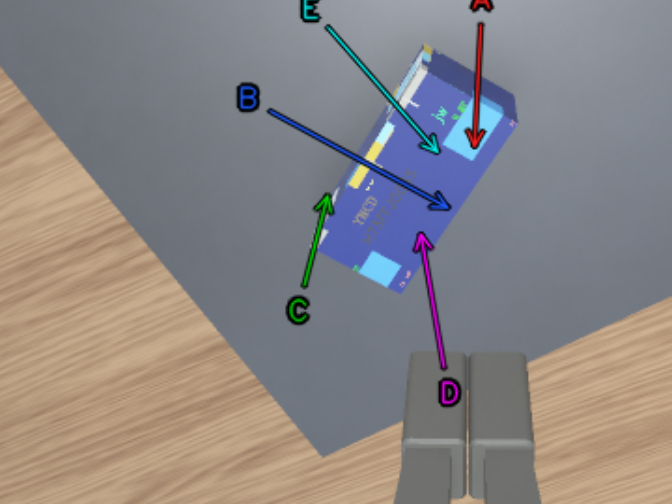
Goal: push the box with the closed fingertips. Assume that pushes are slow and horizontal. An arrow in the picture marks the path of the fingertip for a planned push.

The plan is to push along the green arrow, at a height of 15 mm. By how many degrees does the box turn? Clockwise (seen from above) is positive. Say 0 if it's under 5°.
16
